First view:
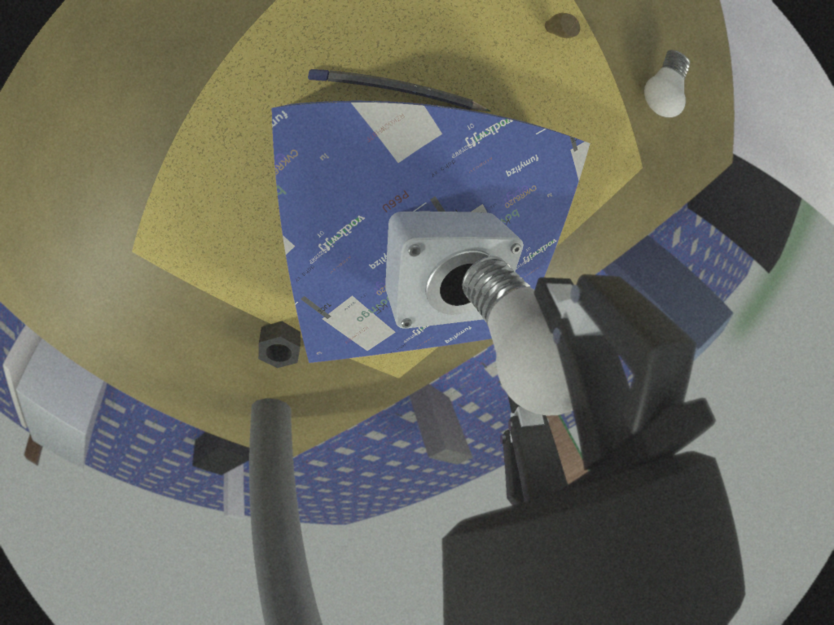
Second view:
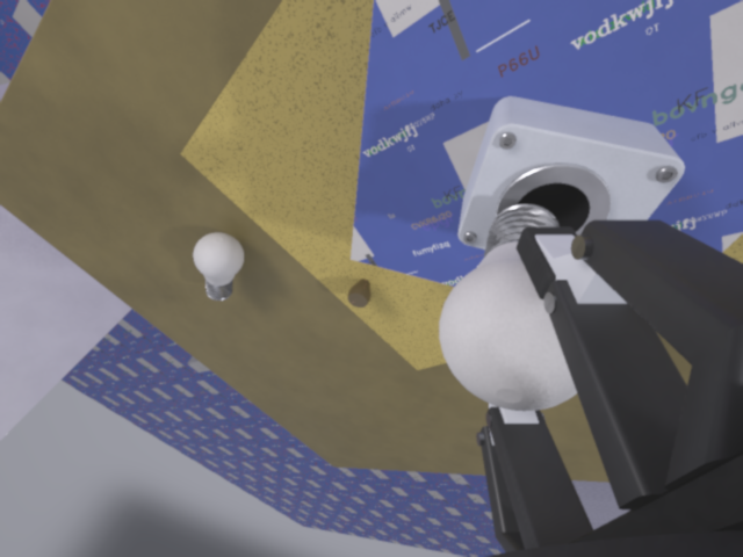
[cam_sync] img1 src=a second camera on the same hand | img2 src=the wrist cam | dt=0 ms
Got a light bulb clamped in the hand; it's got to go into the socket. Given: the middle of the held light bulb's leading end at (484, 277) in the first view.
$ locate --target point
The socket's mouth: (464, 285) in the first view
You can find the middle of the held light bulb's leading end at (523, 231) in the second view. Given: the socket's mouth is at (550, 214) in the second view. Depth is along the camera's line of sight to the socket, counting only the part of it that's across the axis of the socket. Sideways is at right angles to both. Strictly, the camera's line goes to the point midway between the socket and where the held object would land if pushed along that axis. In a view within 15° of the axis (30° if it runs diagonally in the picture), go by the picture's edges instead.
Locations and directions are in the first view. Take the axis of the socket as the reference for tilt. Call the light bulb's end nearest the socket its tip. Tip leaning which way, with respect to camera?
Toward the camera.
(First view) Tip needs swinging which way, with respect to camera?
Away from the camera.
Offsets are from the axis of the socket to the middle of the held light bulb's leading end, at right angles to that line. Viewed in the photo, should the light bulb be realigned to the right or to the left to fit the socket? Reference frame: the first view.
Left
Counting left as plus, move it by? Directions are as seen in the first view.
10.5 mm
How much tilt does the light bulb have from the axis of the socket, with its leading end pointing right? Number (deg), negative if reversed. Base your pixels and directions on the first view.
-3.9
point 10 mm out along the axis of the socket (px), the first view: (472, 298)
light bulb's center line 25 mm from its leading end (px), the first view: (512, 310)
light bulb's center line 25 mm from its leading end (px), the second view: (519, 270)
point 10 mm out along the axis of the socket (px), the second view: (552, 228)
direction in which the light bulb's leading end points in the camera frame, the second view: [0.34, -0.65, 0.68]
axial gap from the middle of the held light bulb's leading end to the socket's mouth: 4.0 mm
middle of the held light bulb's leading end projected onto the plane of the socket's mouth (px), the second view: (522, 225)
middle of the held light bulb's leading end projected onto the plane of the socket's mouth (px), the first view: (481, 272)
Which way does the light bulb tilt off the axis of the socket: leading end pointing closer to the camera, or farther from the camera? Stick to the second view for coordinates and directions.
farther
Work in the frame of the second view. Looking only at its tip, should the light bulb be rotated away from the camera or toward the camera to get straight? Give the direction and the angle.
Toward the camera, 2.3°
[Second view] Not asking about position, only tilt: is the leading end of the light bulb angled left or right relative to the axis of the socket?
right
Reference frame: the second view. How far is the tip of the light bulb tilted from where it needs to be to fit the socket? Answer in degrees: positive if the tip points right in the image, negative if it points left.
+4.4°
